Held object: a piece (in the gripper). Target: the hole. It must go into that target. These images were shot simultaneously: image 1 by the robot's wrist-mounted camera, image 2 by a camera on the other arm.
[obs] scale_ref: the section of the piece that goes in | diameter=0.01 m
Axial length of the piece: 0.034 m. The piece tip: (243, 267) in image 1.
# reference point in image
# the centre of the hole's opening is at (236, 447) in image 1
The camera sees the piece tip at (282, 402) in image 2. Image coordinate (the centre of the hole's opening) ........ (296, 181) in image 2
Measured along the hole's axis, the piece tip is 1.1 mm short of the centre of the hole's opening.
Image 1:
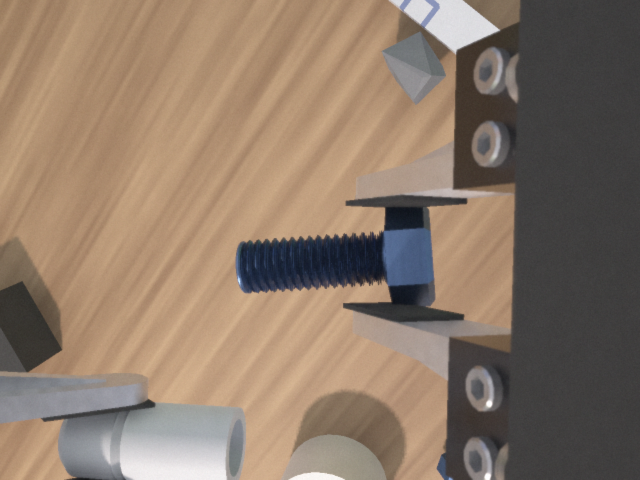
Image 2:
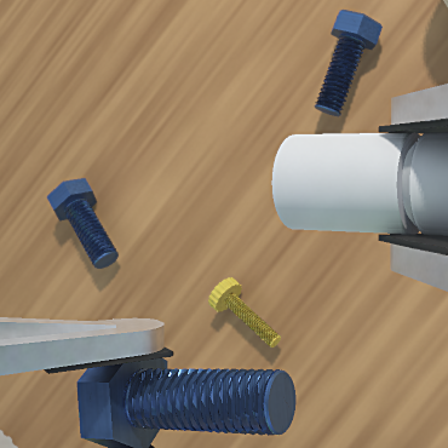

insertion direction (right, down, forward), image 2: [0.90, 0.00, -0.44]
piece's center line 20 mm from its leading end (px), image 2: (174, 399)
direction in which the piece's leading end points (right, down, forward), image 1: [-0.98, 0.07, 0.18]
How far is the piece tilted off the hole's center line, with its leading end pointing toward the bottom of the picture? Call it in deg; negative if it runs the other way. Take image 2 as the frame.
-6
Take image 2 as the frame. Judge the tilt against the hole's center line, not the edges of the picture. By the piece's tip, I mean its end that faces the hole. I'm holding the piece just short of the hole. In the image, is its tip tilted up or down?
Up
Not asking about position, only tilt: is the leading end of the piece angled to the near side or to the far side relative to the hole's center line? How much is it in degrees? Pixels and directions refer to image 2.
1° to the far side
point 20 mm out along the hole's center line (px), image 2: (190, 180)
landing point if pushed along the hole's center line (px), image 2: (288, 403)
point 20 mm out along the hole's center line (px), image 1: (342, 455)
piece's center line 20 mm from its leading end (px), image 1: (351, 259)
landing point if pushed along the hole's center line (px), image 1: (237, 267)
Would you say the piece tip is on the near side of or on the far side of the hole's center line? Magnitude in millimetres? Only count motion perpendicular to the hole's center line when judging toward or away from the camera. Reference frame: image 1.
8.5 mm to the near side
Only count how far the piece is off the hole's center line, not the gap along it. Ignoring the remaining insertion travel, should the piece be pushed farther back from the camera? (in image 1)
Yes.
